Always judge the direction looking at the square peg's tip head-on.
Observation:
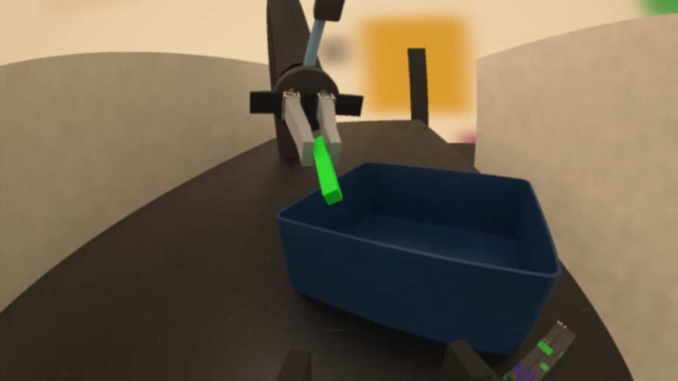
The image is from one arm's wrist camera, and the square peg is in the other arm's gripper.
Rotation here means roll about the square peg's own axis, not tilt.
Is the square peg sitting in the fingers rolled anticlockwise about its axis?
yes
